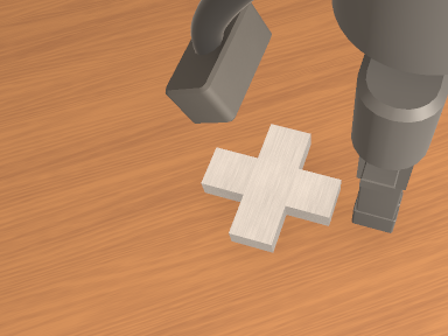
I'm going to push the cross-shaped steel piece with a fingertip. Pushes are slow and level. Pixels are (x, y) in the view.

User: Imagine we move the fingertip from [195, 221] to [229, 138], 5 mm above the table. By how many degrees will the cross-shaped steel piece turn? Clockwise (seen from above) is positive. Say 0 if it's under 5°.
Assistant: 50
